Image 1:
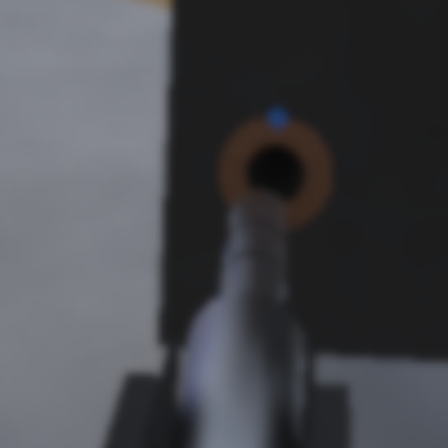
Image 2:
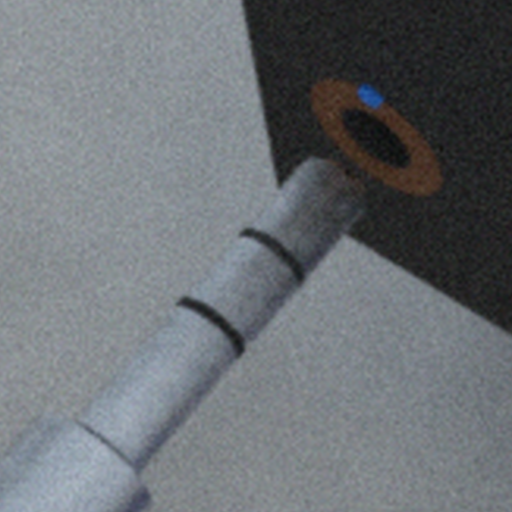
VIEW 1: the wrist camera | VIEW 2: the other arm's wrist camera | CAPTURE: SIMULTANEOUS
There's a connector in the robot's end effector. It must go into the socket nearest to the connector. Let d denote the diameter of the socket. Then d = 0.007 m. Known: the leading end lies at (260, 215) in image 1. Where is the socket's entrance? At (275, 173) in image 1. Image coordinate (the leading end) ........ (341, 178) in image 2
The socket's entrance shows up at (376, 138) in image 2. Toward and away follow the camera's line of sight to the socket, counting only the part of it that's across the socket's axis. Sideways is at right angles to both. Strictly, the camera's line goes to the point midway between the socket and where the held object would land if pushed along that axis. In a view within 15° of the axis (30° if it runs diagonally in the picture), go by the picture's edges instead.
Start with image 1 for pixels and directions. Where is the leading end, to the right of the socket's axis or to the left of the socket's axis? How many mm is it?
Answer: left, 1.1 mm

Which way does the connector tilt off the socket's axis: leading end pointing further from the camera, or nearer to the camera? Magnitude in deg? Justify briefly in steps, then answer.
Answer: Leading end at (260, 215)
30 mm back along its center line: (245, 348)
If it were straight, that would be at (239, 364)
The difference has a component of 15.8 px nearer to the camera
At about 10.62 px/mm, that's 15.8 / 10.62 = 1.5 mm
Its tail end leans asin(1.5 / 30) = 3° that way, so its leading end points further from the camera
=> further, 3°

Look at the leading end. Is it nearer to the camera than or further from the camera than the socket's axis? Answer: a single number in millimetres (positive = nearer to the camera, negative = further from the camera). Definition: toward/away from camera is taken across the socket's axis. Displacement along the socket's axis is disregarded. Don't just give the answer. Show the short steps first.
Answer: Image 1: leading end at (260, 215), socket at (275, 173)
Image 2: leading end at (341, 178), socket at (376, 138)
Let g be the gap along the axis, d the offset away from image 1's camera, and s the offset to the right in image 1
s ≈ -1.1 mm
In image 1 it looks 4.5 mm out along the axis: 0.41 g + 0.91 d + 0.01 s = 4.5
In image 2 it looks 4.3 mm out along the axis: 0.91 g + 0.38 d - 0.13 s = 4.3
Solving: g = 3.1 mm, d = 3.6 mm
=> -3.6
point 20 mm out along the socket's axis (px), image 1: (264, 259)
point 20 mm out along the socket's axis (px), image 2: (215, 322)
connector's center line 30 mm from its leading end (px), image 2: (94, 460)
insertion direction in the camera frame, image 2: [0.54, -0.68, 0.49]
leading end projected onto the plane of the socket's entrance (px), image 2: (364, 152)
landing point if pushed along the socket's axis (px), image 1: (261, 202)
